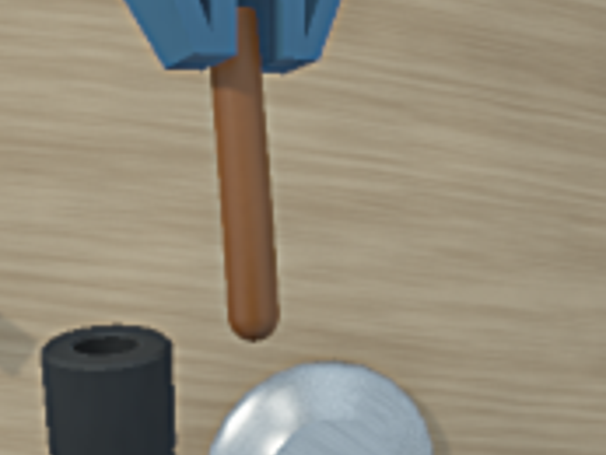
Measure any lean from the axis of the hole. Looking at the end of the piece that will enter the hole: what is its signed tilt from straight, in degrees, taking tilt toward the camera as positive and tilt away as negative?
14°

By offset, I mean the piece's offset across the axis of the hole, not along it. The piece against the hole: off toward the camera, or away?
toward the camera

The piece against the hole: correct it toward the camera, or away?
away

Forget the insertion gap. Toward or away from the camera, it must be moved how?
Away from the camera

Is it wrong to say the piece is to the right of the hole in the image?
No
